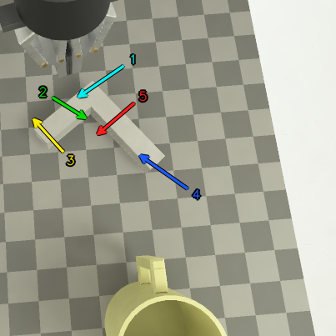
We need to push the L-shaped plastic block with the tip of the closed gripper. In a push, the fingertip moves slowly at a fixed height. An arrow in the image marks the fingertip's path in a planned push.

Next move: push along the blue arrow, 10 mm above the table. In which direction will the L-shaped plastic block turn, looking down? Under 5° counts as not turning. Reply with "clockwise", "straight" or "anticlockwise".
straight
